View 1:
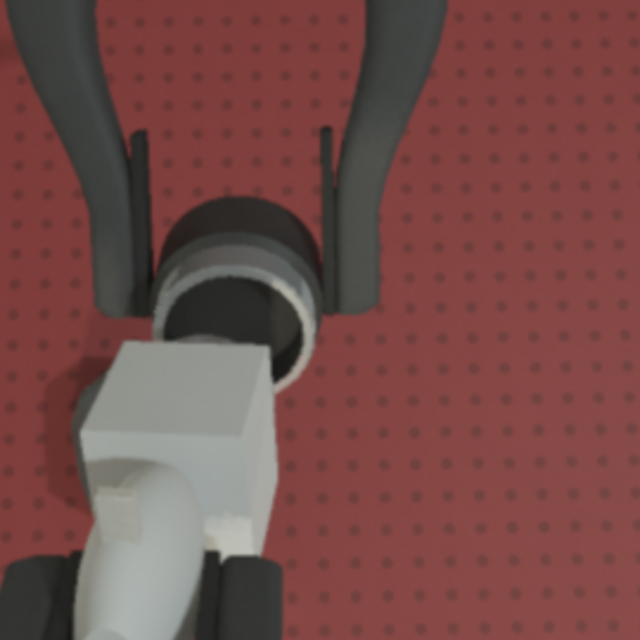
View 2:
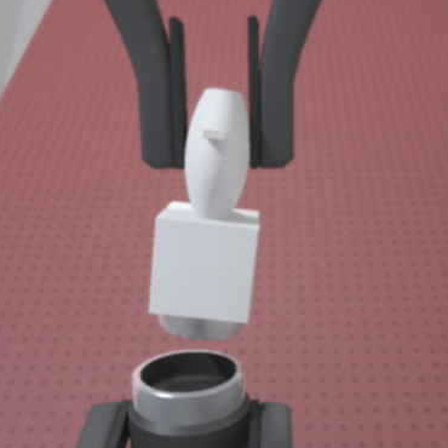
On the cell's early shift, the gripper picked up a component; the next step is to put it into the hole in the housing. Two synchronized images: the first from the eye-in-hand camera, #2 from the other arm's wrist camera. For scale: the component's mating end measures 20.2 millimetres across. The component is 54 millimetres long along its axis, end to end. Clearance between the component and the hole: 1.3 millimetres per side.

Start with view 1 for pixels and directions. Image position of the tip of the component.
[210, 388]
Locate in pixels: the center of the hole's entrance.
[233, 337]
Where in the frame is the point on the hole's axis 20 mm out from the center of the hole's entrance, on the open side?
[225, 413]
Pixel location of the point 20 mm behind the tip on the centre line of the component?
[181, 474]
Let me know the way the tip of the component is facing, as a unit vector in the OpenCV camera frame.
[0.12, -0.44, 0.89]
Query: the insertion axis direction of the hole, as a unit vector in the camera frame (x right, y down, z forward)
[-0.01, -0.44, 0.90]
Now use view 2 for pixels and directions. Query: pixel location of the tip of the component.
[201, 324]
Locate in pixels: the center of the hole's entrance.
[188, 370]
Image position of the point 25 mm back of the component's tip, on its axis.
[211, 221]
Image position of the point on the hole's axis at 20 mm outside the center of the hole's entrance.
[185, 289]
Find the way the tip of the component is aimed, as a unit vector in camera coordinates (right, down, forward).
[-0.12, 0.97, 0.22]
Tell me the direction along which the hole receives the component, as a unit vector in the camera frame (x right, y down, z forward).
[0.01, 0.98, 0.22]
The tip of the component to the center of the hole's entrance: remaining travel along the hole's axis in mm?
10.5 mm
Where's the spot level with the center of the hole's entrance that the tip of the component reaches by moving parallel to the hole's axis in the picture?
[202, 366]
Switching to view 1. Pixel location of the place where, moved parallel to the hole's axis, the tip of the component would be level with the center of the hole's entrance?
[215, 349]
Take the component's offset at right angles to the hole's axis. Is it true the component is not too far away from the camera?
No
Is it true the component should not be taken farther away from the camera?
Yes
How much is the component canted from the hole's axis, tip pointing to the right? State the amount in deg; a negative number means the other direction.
7
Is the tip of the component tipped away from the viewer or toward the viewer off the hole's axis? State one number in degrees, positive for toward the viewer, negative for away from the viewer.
1
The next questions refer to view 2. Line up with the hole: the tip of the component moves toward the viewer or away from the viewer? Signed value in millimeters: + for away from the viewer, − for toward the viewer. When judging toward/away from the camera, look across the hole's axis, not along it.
-1.9
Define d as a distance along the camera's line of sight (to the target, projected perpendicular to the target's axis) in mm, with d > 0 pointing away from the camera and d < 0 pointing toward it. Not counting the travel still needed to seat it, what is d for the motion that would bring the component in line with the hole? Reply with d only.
-1.9
